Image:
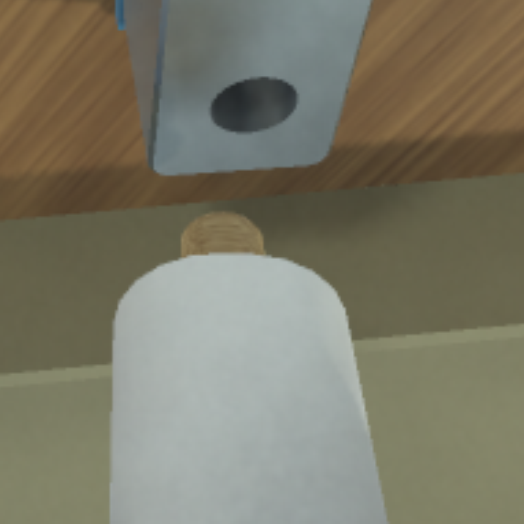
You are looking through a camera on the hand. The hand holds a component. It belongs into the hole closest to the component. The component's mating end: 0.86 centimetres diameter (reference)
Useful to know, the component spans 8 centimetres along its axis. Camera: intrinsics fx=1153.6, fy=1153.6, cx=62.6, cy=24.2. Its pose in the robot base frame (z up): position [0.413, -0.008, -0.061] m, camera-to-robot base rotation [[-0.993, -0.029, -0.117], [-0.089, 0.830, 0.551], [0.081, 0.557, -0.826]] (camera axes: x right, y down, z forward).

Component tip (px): (221, 240)
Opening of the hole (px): (253, 105)
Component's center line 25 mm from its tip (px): (239, 441)
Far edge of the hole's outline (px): (258, 131)
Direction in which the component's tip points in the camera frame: [0.05, -0.56, 0.83]
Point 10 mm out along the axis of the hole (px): (272, 182)
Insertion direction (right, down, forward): [-0.08, -0.74, 0.67]
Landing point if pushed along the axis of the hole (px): (203, 152)

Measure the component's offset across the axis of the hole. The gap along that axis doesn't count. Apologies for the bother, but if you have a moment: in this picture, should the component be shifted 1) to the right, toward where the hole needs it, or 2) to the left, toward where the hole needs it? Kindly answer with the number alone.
1

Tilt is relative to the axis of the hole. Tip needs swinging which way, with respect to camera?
Toward the camera.

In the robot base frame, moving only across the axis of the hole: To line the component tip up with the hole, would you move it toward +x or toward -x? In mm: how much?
-x, 3.9 mm

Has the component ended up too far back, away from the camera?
Yes

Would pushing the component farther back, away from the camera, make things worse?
Yes

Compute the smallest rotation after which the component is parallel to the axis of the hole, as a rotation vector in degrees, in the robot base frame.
[-13, -9, 2]

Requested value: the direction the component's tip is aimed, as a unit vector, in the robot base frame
[-0.13, -0.01, -0.99]

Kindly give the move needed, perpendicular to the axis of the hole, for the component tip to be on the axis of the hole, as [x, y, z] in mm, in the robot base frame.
[-3.9, -8.2, 1.9]
